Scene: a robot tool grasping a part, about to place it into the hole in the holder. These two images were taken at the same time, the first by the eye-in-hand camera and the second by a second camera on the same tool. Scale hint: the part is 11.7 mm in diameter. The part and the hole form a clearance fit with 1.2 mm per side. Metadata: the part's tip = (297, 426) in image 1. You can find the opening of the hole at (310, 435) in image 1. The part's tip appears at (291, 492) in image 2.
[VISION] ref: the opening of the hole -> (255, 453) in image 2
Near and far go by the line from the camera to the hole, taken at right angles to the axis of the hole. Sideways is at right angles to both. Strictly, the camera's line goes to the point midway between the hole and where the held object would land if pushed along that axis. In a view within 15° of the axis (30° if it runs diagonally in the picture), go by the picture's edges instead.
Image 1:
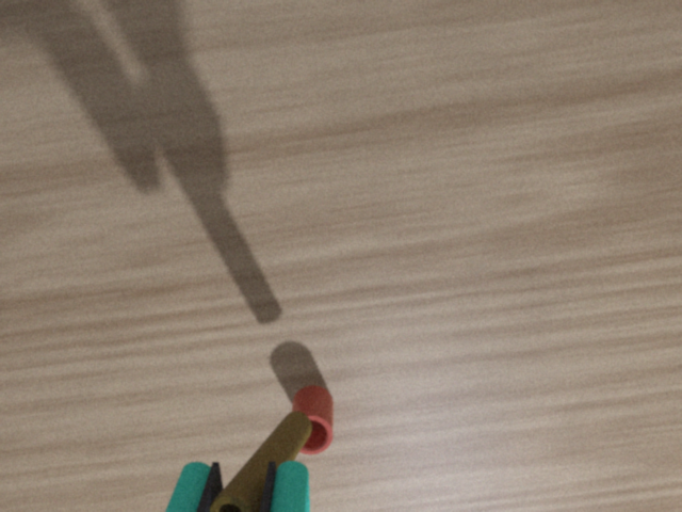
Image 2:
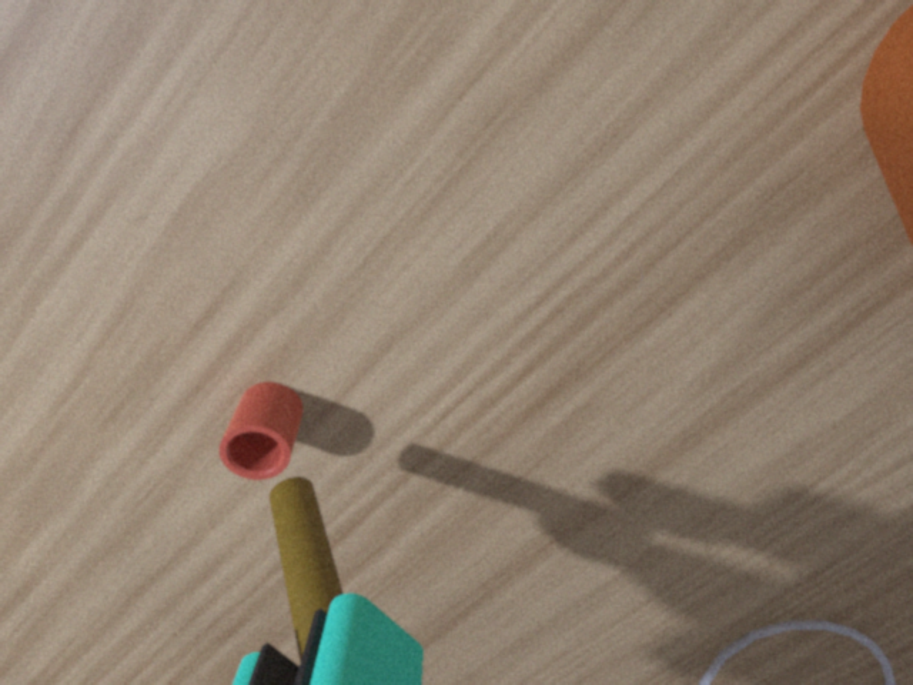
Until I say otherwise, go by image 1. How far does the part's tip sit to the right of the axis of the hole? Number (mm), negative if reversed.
-5.7
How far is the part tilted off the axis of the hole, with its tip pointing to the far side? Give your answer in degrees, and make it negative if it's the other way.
16
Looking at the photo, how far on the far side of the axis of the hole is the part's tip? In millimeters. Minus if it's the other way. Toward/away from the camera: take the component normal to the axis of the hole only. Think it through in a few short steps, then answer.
Image 1: tip at (297, 426), hole at (310, 435)
Image 2: tip at (291, 492), hole at (255, 453)
Let g be the gap along the axis, d the offset away from image 1's camera, and s the offset to the right in image 1
s ≈ -5.7 mm
In image 1 it looks -2.9 mm out along the axis: 0.63 g + 0.78 d + 0.02 s = -2.9
In image 2 it looks 7.2 mm out along the axis: 0.66 g - 0.42 d + 0.62 s = 7.2
Solving: g = 9.2 mm, d = -11.0 mm
Final answer: -11.0
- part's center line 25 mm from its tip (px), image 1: (276, 455)
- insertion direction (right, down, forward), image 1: [-0.01, -0.25, 0.97]
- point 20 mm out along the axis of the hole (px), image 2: (235, 507)
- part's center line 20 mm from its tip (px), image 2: (306, 555)
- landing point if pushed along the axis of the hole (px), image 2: (297, 469)
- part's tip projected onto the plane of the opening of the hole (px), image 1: (299, 411)
